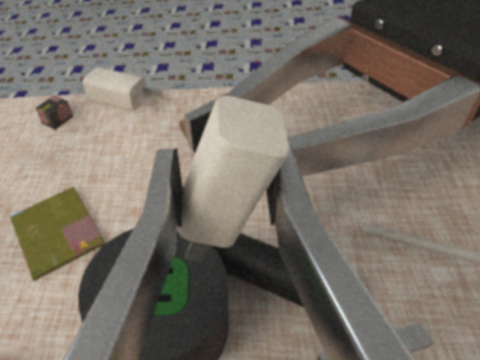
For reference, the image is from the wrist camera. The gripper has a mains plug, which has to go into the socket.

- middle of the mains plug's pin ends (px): (192, 245)
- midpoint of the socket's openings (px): (163, 283)
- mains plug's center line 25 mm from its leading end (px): (212, 205)
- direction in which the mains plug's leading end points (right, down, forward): [-0.22, 0.68, 0.70]
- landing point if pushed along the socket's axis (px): (196, 272)
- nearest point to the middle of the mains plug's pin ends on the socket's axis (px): (156, 257)
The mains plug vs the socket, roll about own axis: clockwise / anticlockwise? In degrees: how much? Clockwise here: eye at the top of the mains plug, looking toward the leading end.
1 degree clockwise
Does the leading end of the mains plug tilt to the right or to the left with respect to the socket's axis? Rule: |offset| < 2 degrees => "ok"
left
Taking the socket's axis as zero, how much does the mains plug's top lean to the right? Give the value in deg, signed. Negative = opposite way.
19
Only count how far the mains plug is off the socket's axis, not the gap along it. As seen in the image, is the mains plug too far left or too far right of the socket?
Too far right
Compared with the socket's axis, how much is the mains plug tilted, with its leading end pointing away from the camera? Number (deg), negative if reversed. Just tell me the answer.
4
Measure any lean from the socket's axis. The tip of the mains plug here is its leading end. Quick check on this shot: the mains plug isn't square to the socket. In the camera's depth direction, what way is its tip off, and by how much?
Away from the camera, 4°
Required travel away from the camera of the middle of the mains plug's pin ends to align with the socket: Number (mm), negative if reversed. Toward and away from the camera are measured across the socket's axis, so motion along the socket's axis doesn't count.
-2.5
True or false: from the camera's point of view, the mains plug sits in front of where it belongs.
False
